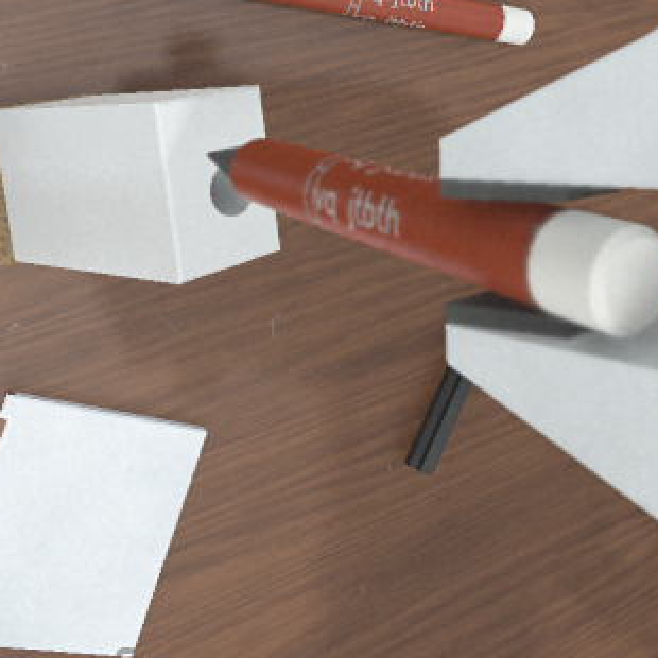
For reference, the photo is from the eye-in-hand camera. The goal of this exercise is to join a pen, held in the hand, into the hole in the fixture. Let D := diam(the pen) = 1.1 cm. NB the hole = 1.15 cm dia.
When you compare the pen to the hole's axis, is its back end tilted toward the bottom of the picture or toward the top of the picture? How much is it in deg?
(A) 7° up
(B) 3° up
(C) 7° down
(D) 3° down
C

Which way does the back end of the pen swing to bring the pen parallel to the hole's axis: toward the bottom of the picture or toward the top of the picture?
up
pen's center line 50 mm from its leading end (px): (337, 193)
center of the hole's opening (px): (232, 189)
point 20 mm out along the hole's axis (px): (297, 191)

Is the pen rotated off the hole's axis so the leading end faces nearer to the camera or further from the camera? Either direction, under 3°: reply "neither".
further

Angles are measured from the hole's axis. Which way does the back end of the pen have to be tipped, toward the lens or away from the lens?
Away from the lens
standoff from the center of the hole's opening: 14.8 mm
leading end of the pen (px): (209, 154)

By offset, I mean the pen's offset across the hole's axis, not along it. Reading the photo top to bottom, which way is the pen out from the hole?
Toward the top

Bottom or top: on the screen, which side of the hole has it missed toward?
top
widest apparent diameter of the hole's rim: 55 px
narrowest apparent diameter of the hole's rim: 44 px
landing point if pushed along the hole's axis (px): (162, 154)
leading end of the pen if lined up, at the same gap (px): (279, 191)

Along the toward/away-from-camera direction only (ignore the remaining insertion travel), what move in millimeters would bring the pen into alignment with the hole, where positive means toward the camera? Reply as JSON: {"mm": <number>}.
{"mm": -17.3}

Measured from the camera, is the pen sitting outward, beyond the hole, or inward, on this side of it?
Inward
